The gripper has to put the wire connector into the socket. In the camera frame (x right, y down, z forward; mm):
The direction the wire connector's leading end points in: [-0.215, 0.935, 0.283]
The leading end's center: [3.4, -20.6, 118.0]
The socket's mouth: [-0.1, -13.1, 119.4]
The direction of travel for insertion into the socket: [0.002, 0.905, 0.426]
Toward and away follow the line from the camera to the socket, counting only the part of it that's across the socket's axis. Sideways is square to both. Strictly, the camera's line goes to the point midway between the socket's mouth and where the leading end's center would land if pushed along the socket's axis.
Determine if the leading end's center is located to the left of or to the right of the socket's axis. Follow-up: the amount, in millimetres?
right, 3.4 mm

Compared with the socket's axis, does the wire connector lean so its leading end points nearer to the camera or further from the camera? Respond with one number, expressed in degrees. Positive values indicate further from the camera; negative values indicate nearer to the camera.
-9

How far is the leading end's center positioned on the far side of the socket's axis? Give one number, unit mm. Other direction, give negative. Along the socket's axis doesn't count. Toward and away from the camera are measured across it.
2.0

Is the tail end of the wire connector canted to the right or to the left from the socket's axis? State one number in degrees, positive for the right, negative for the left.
12
